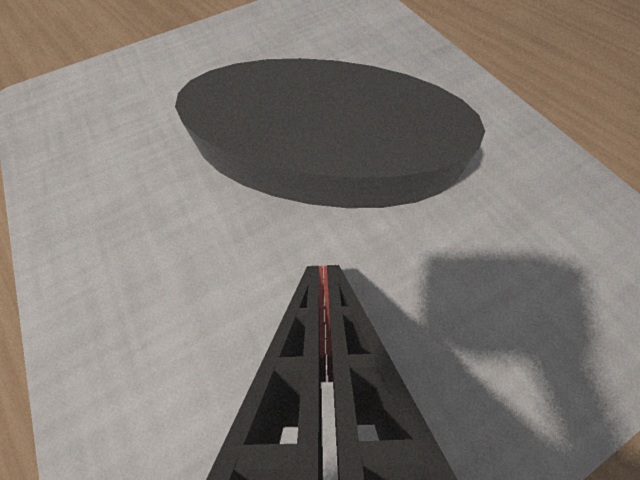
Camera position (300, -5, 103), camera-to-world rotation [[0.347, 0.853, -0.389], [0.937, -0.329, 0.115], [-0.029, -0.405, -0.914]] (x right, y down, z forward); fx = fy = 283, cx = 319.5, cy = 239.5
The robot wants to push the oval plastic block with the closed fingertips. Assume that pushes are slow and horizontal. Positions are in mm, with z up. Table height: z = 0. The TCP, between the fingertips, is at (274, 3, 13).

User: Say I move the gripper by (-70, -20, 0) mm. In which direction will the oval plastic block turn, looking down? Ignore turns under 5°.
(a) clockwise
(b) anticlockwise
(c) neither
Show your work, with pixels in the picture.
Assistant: The push goes from (323, 276) to (219, 140).
In the picture, it goes mostly up.
The center of mass is at (323, 131). Projected to the push's height, it's at (323, 126).
The push's line passes left of the center of mass.
Pushing up, left of the center of mass, turns it clockwise.
Answer: a

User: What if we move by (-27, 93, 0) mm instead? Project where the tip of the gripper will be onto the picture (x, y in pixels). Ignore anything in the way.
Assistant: (515, 136)

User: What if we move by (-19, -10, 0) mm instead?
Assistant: (276, 236)

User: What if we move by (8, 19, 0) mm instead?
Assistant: (388, 279)

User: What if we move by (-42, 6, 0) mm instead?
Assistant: (300, 173)
